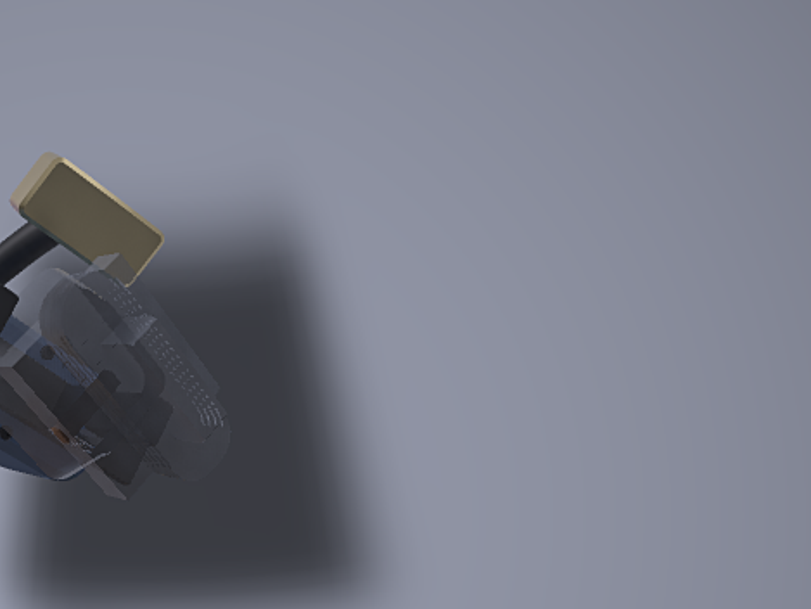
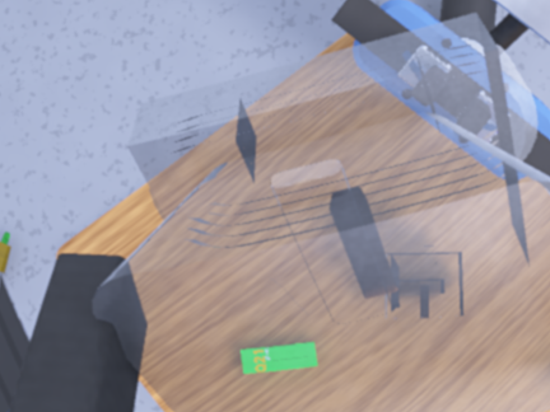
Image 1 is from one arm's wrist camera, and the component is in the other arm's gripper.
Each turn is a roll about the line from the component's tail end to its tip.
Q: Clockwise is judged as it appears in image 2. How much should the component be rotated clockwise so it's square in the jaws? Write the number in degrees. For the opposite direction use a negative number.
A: 15
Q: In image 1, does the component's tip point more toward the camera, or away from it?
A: Toward
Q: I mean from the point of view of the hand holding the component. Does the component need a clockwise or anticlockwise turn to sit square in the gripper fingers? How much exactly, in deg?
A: Clockwise, 15°
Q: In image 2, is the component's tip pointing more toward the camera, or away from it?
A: Away
